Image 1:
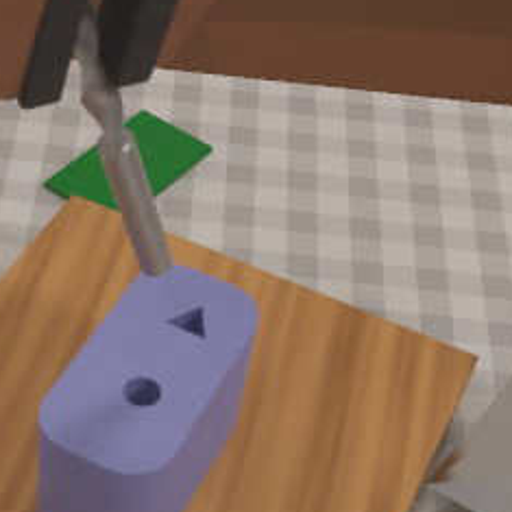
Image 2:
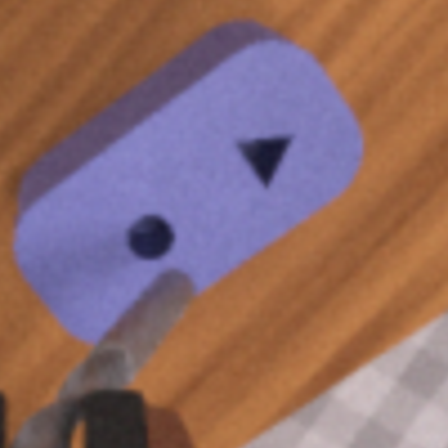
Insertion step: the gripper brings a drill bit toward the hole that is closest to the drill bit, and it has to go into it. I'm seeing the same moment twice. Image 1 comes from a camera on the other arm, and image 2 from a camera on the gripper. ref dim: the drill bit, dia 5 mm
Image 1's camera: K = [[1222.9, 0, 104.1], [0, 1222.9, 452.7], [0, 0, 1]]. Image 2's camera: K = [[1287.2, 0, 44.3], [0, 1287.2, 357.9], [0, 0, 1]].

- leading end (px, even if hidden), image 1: [156, 265]
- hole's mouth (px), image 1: [142, 391]
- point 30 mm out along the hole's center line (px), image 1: [158, 254]
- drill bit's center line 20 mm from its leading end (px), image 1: [125, 172]
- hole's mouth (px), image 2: [150, 238]
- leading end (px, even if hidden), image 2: [174, 288]
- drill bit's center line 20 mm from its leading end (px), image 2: [127, 346]
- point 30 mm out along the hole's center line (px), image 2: [171, 307]
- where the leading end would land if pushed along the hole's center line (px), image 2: [155, 229]
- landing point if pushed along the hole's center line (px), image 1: [142, 385]

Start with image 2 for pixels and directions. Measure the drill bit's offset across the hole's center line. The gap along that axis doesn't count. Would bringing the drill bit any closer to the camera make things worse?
Yes

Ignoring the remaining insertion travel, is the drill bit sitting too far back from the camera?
No.

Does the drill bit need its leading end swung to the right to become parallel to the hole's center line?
no

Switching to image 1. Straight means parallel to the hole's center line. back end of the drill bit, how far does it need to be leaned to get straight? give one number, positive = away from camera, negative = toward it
+10°

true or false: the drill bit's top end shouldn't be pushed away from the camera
false
